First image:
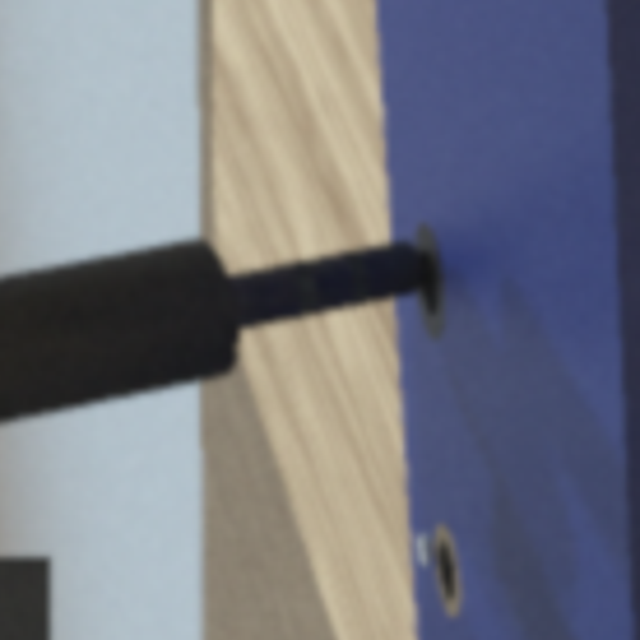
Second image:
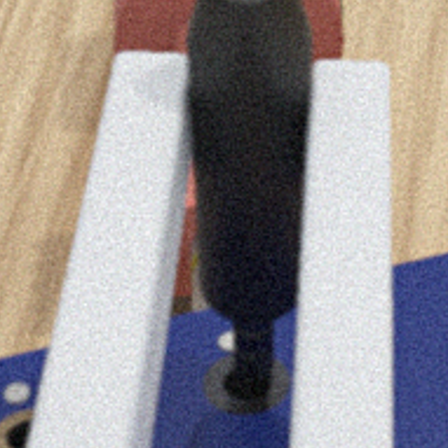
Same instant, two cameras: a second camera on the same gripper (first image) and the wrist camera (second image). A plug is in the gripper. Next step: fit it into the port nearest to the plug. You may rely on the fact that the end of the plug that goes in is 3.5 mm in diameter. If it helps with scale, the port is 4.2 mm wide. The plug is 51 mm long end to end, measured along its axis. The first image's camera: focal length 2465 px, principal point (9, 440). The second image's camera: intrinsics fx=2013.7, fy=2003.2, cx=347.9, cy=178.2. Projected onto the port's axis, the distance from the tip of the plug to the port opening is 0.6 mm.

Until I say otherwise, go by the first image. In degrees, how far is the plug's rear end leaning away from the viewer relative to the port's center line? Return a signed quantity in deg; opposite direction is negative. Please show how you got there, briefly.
If it were straight, the plug would be seen about 76° from end-on
It's seen about 64° from end-on
Its rear end leans 76 - 64 = 12° toward the viewer, so its tip points away from the viewer
Answer: -12
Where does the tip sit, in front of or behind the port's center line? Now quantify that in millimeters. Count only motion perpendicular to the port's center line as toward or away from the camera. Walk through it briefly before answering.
The first image: tip at (416, 265), port at (430, 282)
The second image: tip at (254, 368), port at (246, 383)
Let g be the gap along the axis, d the offset away from the first image's camera, and s the offset downward in the first image
s ≈ -1.1 mm
In the first image it looks 0.7 mm out along the axis: 0.97 g + 0.24 d = 0.7
In the second image it looks 1.2 mm out along the axis: 0.69 g + 0.66 d - 0.3 s = 1.2
Solving: g = 0.5 mm, d = 0.8 mm
Answer: behind, 0.8 mm
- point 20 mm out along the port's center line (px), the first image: (110, 319)
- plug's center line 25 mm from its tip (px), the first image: (40, 342)
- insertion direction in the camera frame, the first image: [0.99, -0.12, 0.07]
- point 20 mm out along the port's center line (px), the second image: (235, 207)
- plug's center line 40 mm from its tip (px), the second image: (249, 74)
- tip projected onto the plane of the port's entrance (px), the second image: (254, 372)
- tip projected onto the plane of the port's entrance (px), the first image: (425, 264)
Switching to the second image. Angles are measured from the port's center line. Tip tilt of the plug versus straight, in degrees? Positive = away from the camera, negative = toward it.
+13°
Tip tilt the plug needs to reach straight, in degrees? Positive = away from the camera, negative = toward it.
-13°
